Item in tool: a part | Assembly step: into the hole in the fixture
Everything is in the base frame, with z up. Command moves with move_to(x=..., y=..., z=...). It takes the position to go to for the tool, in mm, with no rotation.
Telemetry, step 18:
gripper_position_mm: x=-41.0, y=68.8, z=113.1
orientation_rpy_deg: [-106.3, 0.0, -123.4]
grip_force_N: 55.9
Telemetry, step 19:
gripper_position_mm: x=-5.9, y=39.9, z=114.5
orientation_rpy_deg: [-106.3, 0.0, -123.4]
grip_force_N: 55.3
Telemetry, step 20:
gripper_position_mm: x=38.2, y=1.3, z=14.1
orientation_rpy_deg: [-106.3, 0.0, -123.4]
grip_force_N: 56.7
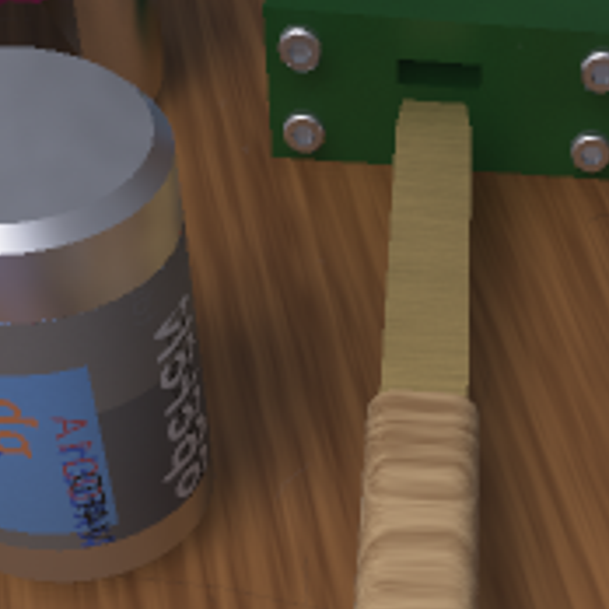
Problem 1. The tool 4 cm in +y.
move_to(x=38.2, y=41.3, z=14.1)
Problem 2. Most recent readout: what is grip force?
56.7 N
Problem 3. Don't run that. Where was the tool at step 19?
x=-5.9, y=39.9, z=114.5
